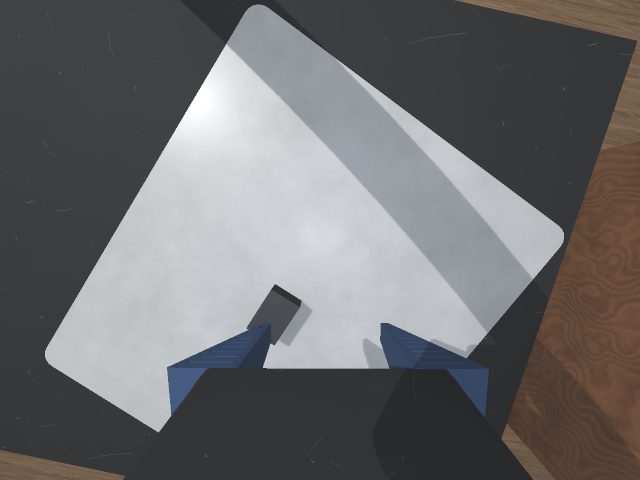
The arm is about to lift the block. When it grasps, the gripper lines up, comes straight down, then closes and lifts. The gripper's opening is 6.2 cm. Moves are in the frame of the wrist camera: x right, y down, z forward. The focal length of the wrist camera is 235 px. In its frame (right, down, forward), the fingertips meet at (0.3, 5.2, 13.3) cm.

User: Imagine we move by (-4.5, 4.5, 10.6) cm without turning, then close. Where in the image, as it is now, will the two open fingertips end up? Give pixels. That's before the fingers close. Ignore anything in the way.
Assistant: (248, 335) and (308, 335)

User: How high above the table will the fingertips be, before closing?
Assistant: 1.2 cm

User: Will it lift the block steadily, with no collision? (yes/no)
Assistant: no
